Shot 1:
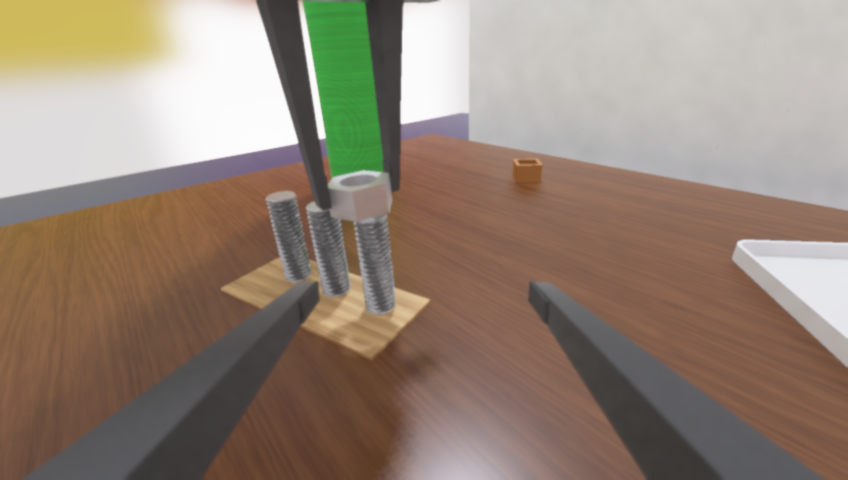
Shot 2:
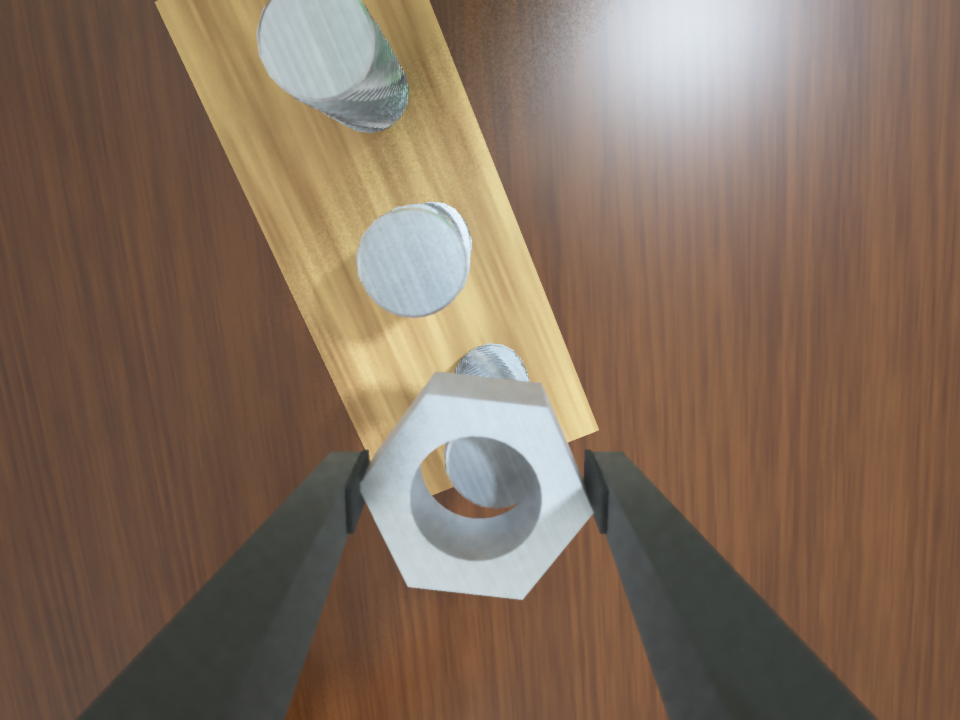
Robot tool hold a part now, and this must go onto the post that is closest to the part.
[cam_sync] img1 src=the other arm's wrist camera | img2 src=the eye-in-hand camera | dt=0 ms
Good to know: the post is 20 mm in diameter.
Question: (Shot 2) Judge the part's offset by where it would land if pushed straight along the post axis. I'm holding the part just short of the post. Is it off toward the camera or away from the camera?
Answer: It's off toward the camera.
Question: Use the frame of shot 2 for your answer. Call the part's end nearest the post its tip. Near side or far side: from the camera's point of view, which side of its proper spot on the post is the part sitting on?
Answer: Near side
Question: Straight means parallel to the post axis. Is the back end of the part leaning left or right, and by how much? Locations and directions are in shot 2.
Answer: Left, 1.7°
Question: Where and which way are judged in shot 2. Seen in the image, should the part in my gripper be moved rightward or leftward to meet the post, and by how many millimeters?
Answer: Rightward, 3.4 mm
